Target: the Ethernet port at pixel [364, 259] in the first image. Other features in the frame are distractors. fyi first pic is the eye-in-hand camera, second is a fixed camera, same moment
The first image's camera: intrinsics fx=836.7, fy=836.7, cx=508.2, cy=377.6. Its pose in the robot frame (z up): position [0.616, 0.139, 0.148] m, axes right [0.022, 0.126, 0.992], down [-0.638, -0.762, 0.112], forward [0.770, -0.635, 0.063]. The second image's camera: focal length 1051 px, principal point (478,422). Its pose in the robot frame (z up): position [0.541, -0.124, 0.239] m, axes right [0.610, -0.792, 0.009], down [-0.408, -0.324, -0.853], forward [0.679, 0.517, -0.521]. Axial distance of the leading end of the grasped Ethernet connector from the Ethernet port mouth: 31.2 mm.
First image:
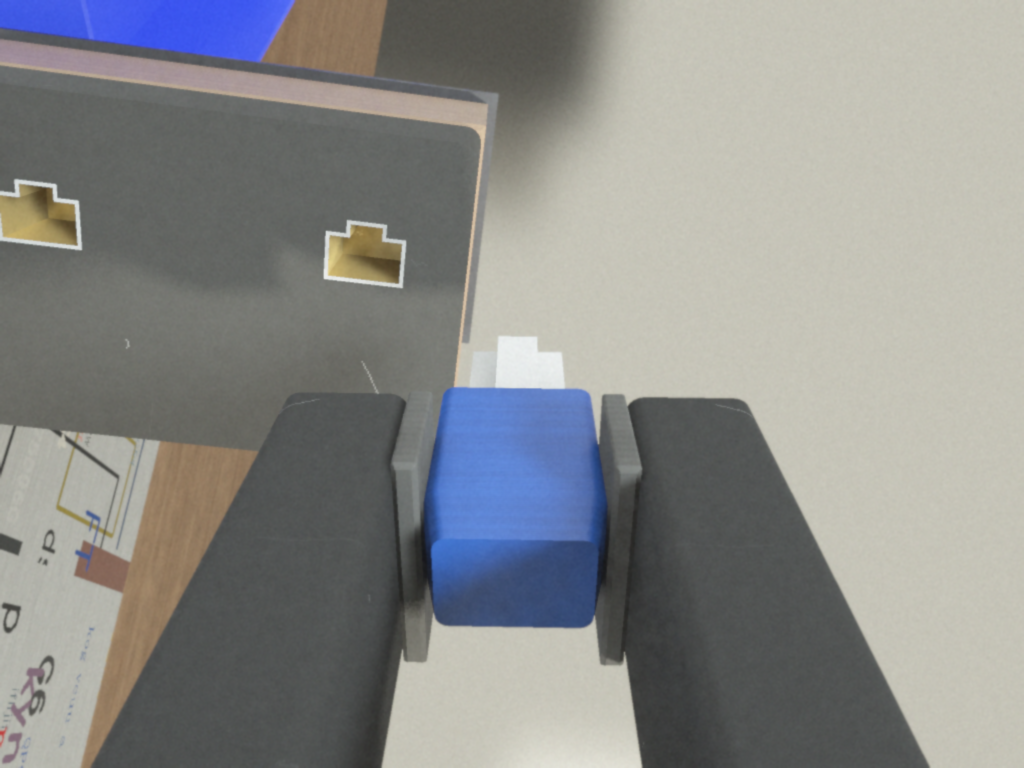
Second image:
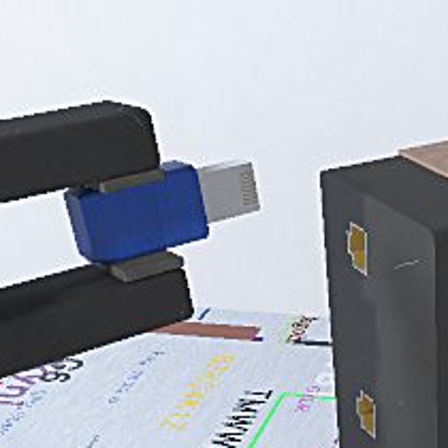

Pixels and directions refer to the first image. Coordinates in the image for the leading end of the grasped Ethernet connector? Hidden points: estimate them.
(517,373)

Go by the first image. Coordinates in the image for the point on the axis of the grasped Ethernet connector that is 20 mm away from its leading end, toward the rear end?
(516,452)

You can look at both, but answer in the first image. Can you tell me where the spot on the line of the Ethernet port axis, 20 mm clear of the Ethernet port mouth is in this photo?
(344,295)

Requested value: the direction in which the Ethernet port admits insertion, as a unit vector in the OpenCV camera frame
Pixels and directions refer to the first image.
[-0.02, -0.38, 0.92]

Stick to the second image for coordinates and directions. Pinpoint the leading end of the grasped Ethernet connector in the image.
(250,184)

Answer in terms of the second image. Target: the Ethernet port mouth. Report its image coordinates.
(359,248)

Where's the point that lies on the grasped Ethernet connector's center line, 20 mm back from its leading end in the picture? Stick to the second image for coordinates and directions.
(173,203)

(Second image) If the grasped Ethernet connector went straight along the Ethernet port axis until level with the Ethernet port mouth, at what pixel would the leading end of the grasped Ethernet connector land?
(362,162)

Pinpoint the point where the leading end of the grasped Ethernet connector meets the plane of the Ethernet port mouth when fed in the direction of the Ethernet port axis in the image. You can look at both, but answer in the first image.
(512,303)

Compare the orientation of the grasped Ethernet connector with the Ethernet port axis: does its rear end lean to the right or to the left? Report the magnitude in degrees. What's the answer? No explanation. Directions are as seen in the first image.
left, 1°

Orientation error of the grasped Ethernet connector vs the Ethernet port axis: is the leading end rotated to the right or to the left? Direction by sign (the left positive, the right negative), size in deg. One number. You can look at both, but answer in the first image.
-1

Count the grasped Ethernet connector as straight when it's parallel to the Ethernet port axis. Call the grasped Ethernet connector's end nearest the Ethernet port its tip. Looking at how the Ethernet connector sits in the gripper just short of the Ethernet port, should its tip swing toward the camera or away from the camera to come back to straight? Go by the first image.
Its tip should swing 4° away from the camera.

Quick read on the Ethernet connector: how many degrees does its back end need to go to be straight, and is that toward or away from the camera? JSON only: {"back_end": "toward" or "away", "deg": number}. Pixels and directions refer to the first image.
{"back_end": "toward", "deg": 4}

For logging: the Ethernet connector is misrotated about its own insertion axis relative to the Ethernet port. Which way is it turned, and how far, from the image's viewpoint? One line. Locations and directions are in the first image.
counterclockwise 7 degrees

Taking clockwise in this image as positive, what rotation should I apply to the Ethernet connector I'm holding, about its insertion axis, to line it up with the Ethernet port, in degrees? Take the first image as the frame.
+7°

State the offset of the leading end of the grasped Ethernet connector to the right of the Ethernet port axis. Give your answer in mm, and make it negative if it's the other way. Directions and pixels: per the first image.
+25.5

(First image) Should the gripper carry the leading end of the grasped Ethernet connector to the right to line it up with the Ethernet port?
no

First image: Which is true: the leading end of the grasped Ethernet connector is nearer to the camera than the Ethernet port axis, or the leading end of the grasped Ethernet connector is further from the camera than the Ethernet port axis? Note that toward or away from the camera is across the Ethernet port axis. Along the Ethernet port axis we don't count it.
further

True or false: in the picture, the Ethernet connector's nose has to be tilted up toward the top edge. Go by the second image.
False

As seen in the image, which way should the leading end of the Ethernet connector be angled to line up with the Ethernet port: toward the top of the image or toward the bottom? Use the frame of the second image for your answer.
bottom
